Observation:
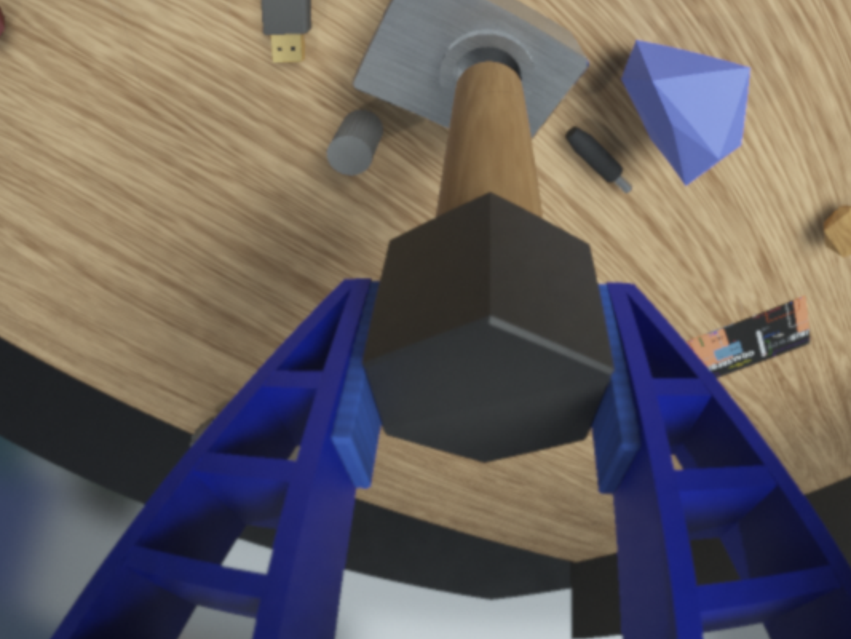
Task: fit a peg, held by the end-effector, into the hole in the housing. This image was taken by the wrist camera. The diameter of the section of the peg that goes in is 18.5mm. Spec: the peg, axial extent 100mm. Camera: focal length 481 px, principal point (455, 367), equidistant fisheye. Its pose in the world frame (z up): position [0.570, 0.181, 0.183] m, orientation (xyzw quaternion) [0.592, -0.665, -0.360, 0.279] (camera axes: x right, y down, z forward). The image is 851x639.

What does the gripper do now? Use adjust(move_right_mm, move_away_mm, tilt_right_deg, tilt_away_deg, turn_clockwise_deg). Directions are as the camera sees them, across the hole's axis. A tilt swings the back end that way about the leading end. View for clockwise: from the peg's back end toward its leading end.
adjust(-0.5, 0.0, 0, 0, 0)
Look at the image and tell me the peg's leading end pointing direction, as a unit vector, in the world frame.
[-0.01, 0.00, -1.00]
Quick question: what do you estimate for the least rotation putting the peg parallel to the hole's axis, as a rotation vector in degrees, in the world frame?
[0, 0, 0]
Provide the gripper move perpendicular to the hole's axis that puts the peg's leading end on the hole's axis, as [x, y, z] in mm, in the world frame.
[0.0, 0.5, 0.0]
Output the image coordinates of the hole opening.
(487, 77)
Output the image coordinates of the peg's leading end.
(489, 91)
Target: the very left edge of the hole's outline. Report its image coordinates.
(453, 78)
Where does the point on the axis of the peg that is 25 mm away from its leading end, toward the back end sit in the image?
(489, 128)
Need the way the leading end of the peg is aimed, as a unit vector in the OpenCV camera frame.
[0.06, -0.81, 0.59]
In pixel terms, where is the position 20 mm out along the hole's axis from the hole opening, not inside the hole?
(487, 102)
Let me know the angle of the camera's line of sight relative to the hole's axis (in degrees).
20
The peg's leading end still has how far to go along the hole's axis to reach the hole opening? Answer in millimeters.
11 mm
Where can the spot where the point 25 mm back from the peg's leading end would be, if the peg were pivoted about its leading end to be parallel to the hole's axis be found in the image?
(489, 128)
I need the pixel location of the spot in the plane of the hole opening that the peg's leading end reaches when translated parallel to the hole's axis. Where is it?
(489, 77)
